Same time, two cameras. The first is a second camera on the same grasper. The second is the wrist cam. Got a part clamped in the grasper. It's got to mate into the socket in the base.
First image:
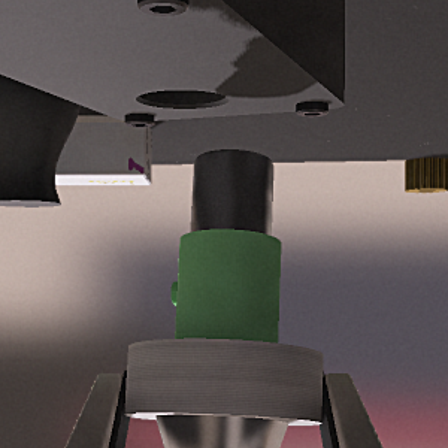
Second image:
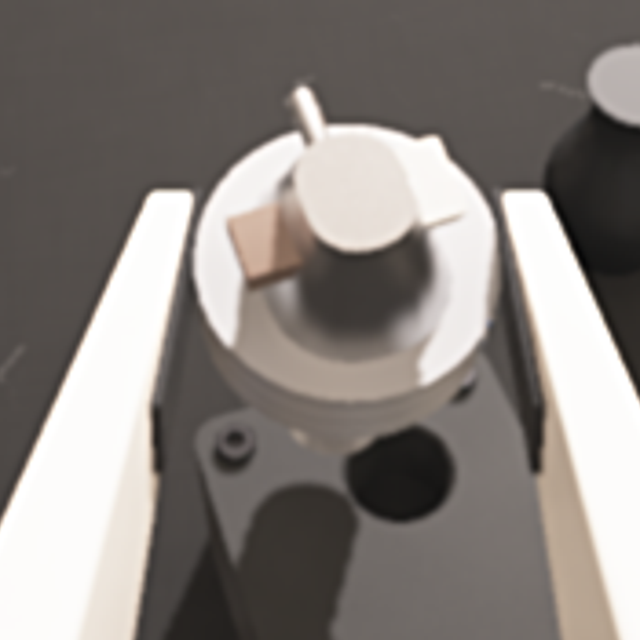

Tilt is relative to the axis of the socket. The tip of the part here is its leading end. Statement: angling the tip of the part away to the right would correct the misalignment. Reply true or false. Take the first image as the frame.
false

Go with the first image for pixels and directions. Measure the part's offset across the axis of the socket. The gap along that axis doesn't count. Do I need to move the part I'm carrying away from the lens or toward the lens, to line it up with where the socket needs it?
I need to move it toward the lens.

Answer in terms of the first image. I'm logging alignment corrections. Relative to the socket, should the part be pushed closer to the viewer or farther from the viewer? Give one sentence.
It should be pushed closer to the viewer.

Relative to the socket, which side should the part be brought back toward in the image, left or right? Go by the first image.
Left

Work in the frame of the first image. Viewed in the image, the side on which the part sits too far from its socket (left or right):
Right

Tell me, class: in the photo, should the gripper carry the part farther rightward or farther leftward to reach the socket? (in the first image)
It should carry it farther leftward.

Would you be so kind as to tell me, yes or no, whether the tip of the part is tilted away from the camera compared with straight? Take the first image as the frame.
Yes

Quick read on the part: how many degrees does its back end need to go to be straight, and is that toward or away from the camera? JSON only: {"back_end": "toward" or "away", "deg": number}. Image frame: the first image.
{"back_end": "away", "deg": 10}
